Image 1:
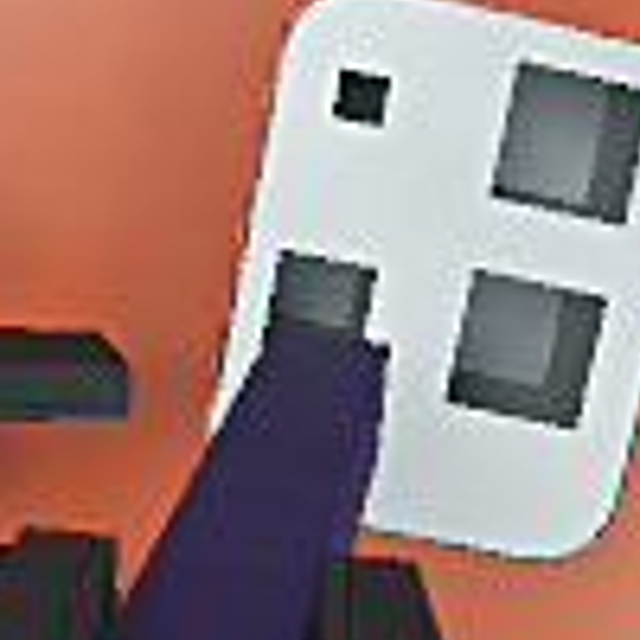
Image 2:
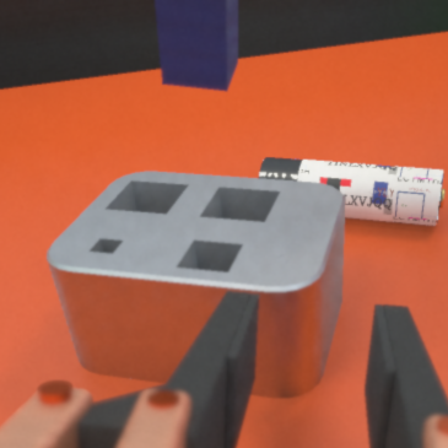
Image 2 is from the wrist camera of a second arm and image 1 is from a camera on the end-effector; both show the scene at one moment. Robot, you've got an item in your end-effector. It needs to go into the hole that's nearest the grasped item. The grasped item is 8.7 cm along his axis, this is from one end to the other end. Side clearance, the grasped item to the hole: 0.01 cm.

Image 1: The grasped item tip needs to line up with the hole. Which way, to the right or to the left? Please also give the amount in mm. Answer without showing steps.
0.8 mm right

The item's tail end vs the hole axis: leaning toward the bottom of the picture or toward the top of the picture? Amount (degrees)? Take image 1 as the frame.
5° down

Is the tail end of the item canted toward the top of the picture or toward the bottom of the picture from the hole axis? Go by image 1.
Down

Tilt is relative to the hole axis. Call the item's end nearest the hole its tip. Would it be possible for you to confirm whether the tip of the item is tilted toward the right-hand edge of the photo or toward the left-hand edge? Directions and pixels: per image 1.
It is tilted toward the right-hand edge.

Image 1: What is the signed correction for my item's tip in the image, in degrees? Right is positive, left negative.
-8°

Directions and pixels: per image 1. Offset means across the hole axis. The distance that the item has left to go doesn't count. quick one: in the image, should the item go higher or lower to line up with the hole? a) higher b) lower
a
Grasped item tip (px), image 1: [325, 393]
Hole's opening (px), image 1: [319, 307]
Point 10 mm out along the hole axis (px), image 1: [321, 318]
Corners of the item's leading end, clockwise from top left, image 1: [271, 328], [390, 343], [378, 456], [261, 442]
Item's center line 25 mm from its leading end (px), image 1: [298, 462]
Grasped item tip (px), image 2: [201, 73]
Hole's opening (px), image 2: [210, 255]
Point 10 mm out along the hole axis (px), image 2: [206, 221]
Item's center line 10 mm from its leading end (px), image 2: [199, 24]
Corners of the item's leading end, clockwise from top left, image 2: [177, 56], [237, 62], [227, 91], [162, 84]
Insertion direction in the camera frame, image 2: [0.03, 0.78, 0.62]
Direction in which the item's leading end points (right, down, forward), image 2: [-0.06, 0.68, 0.73]
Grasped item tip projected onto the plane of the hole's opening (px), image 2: [221, 257]
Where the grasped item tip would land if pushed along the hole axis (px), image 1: [312, 328]

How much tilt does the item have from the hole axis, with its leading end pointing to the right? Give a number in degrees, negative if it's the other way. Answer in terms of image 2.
-4

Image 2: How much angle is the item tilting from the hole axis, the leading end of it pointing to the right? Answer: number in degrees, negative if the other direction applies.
-4
